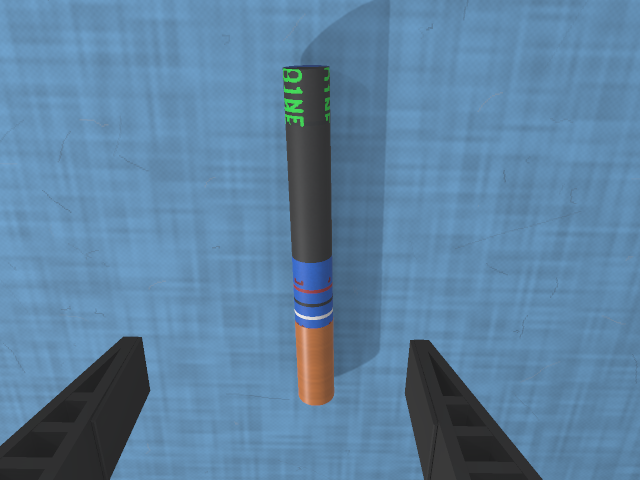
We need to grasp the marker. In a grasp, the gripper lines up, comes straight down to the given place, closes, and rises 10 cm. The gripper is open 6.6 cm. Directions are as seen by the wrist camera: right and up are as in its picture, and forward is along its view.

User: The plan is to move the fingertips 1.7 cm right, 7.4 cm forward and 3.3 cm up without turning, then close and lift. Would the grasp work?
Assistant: Yes.
